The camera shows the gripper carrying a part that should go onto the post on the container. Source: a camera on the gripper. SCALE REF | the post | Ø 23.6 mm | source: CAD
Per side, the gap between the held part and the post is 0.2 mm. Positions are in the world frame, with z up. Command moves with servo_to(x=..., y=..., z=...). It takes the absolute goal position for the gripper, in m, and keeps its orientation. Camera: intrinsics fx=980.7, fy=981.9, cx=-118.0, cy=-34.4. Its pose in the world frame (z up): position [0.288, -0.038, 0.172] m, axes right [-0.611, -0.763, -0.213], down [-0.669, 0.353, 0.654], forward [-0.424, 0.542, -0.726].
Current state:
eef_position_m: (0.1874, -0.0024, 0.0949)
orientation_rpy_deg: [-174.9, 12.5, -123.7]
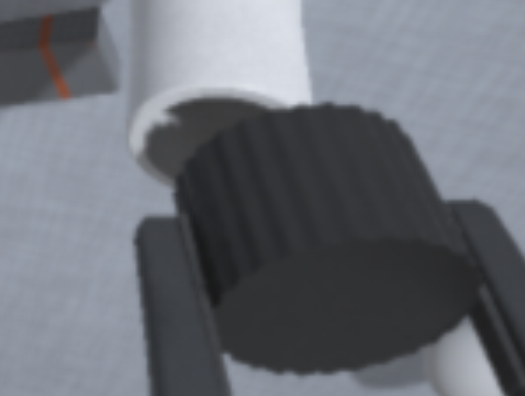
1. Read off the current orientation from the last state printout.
[-174.9, 12.5, -123.7]
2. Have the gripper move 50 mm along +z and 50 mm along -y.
servo_to(x=0.1874, y=-0.0524, z=0.1449)
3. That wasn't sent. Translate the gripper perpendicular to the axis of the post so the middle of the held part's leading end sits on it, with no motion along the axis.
servo_to(x=0.1915, y=0.0048, z=0.0949)
